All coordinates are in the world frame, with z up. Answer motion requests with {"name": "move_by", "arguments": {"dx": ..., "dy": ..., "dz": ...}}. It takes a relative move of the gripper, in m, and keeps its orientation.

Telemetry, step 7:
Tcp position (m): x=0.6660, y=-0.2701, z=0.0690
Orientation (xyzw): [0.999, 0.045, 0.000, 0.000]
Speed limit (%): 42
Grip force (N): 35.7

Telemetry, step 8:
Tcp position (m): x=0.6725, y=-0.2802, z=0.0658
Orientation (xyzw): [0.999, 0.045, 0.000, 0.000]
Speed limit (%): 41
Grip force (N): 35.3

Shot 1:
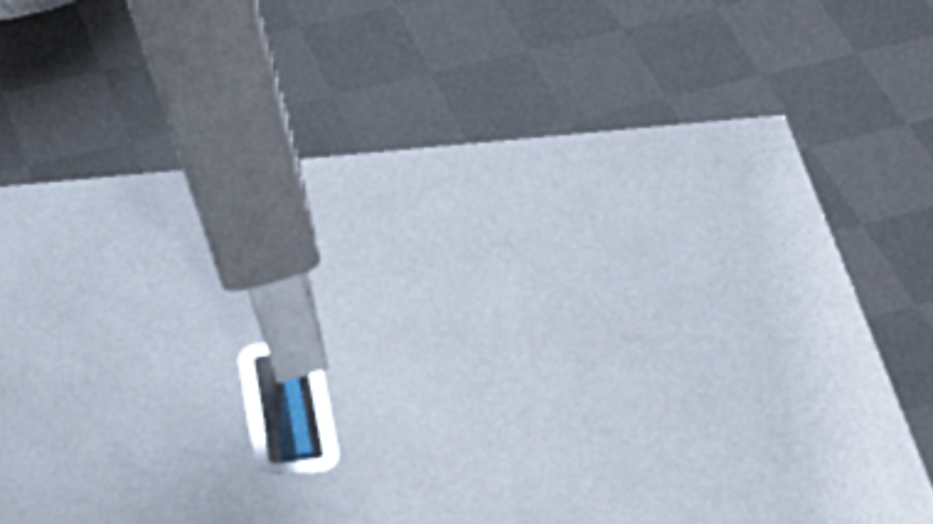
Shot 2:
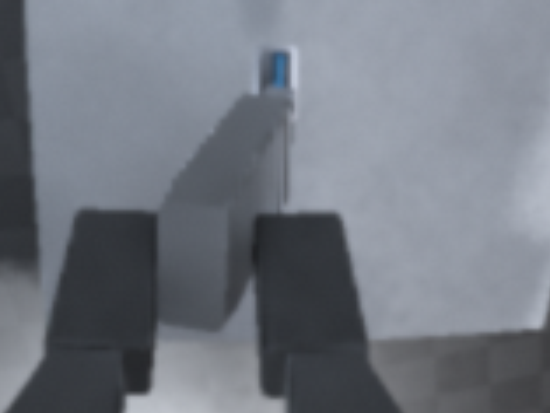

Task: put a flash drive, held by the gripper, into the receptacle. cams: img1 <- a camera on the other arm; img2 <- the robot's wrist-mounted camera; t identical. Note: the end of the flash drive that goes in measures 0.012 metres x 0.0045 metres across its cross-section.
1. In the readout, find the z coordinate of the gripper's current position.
0.0658
